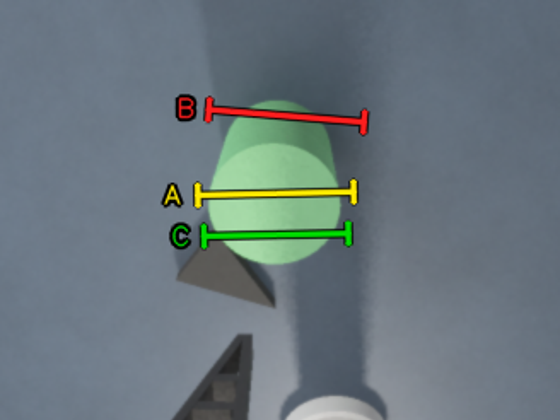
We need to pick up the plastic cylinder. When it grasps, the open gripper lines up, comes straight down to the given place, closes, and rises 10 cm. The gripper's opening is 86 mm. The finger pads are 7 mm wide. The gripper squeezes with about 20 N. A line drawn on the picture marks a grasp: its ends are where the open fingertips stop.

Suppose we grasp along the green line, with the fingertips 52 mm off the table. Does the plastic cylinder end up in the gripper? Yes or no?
No
